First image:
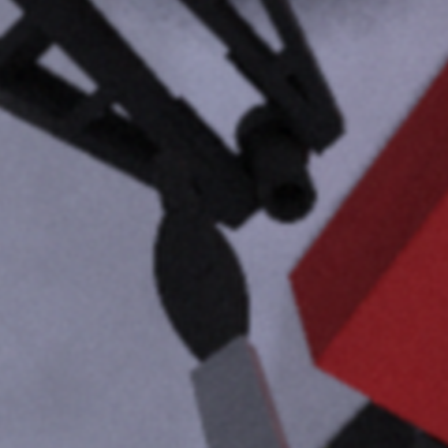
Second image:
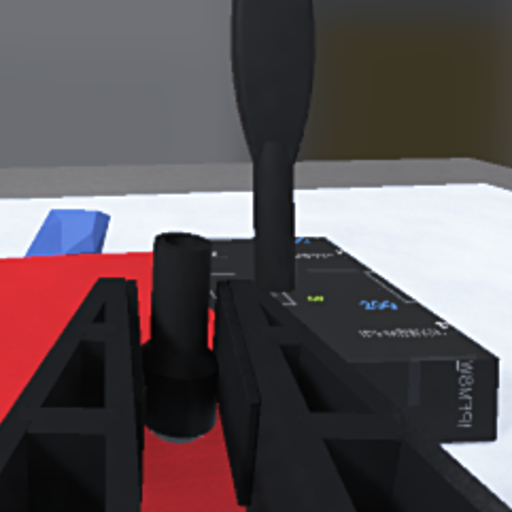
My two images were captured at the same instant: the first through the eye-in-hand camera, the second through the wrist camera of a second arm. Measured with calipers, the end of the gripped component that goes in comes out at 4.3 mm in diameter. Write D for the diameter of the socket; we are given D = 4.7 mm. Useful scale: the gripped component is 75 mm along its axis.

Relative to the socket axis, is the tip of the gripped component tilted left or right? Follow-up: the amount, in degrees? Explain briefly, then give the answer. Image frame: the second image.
Tip at (274, 287)
20 mm back along its center line: (272, 95)
If it were straight, that would be at (283, 96)
The difference has a component of 9.9 px left
At about 9.75 px/mm, that's 9.9 / 9.75 = 1.0 mm
Its rear end leans asin(1.0 / 20) = 3° that way, so its tip points right
=> 3° right

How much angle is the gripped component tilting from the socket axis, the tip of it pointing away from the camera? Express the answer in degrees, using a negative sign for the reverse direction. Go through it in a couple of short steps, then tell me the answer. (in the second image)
If it were straight, the gripped component would be seen about 69° from end-on
It's seen about 76° from end-on
Its rear end leans 76 - 69 = 7° farther from the camera, so its tip points closer to the camera
=> -7

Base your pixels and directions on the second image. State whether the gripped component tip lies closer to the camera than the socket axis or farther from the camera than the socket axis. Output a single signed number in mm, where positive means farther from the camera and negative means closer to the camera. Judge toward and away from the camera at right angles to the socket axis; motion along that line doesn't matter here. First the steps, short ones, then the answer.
The second image: tip at (274, 287), socket at (182, 240)
The first image: tip at (167, 164), socket at (288, 197)
Let g be the gap along the axis, d the offset away from the second image's camera, and s the offset to the right in the second image
s ≈ 10.6 mm
In the second image it looks -3.7 mm out along the axis: 0.95 g + 0.31 d - 0.02 s = -3.7
In the first image it looks -8.4 mm out along the axis: 0.44 g + 0.87 d + 0.23 s = -8.4
Solving: g = 0.5 mm, d = -12.7 mm
=> -12.7
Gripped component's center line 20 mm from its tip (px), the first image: (190, 246)
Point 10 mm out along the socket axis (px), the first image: (299, 232)
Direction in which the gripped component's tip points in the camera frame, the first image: [-0.11, -0.35, 0.93]
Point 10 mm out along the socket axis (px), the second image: (186, 163)
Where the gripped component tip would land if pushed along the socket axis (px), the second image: (274, 290)
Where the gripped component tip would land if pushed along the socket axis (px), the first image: (167, 162)
